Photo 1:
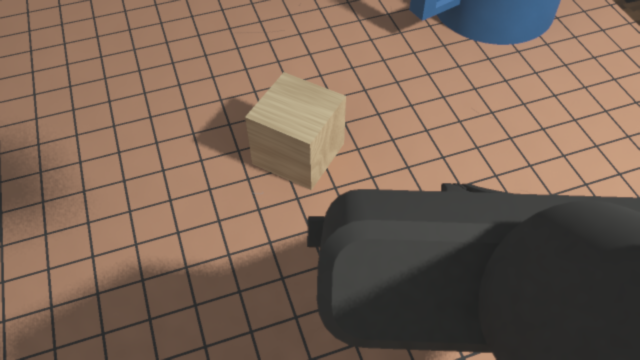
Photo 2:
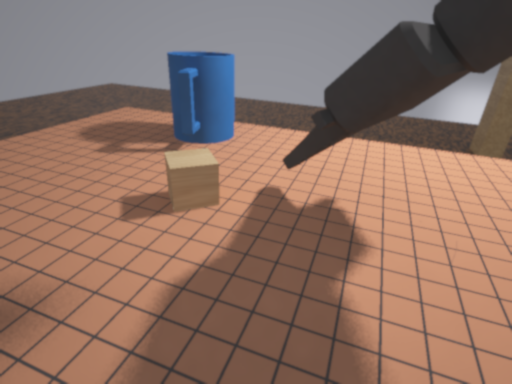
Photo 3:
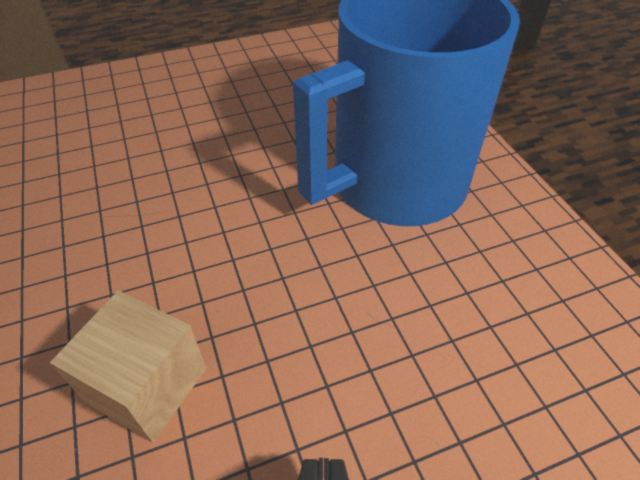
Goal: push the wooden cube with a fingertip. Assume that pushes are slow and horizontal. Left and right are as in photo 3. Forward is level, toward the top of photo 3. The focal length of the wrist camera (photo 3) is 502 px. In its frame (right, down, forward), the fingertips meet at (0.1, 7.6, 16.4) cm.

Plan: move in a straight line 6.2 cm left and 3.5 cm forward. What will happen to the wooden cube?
It slides along with almost no turn.
